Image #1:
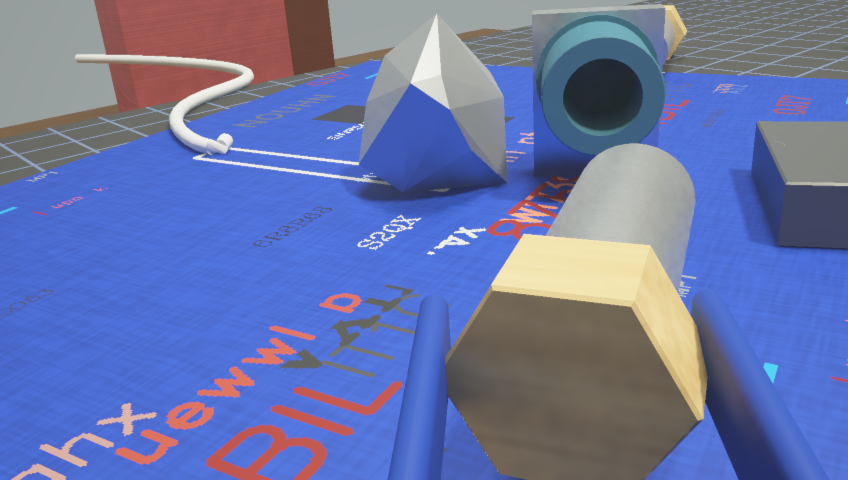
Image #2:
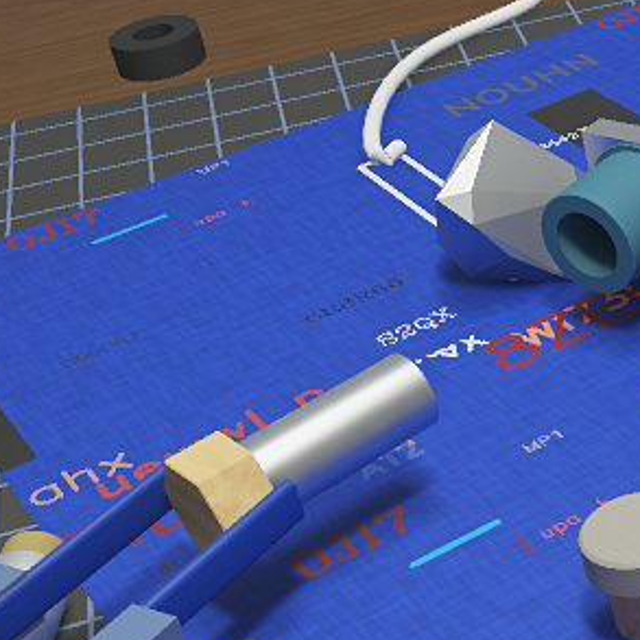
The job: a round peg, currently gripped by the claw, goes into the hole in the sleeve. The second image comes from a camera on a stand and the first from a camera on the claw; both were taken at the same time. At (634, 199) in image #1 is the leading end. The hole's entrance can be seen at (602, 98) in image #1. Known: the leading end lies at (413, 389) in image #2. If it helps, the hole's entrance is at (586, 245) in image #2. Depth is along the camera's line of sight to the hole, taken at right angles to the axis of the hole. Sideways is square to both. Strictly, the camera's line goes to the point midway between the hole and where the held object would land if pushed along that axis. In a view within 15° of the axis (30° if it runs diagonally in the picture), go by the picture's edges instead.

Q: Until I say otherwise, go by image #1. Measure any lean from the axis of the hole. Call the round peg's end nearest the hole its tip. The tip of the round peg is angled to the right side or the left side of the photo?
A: It is angled to the right side.
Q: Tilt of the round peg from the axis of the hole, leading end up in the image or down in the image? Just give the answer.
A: Up
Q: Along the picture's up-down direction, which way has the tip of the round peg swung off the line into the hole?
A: Upward
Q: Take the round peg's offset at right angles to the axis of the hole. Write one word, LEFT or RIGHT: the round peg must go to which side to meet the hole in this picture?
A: LEFT
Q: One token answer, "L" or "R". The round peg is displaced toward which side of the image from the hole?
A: R
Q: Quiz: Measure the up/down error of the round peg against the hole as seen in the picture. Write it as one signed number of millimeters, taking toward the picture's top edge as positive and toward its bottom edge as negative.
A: -0.9 mm
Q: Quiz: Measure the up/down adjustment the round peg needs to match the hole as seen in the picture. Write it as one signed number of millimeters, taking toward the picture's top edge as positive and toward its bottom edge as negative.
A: +0.9 mm
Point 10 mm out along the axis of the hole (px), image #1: (604, 106)
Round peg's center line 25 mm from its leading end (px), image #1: (614, 251)
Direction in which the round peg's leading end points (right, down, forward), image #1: [0.36, -0.40, 0.84]
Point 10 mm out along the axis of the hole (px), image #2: (567, 260)
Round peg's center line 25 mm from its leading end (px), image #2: (337, 433)
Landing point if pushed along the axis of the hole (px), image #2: (589, 248)
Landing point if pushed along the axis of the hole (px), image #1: (605, 101)
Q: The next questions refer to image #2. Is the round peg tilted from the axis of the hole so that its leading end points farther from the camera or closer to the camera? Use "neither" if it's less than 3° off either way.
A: Closer
